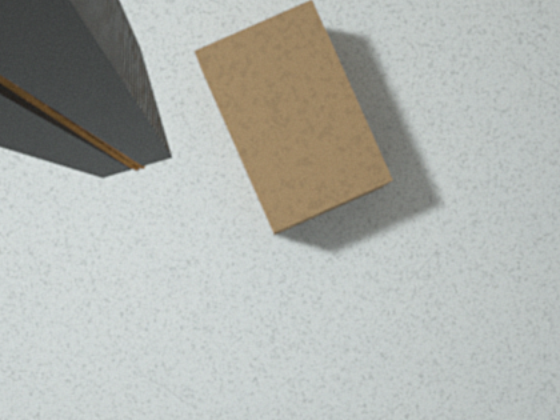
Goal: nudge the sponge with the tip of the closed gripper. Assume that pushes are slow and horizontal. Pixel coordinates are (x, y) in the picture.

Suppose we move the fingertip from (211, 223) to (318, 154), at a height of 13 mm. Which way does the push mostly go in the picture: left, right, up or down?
right

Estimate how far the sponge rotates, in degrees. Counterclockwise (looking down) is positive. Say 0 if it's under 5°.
28
